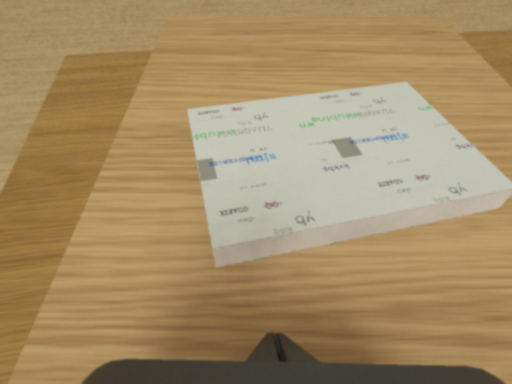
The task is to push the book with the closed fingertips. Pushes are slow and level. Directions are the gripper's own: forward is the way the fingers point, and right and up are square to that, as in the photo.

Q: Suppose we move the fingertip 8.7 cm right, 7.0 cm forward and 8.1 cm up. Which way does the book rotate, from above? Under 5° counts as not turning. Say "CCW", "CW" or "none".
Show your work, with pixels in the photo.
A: The push goes from [274, 340] to [399, 177].
In the photo, it goes mostly up.
The center of mass is at [331, 155]. Projected to the push's height, it's at [329, 161].
The push's line passes right of the center of mass.
Pushing up, right of the center of mass, turns it counterclockwise.
Answer: CCW
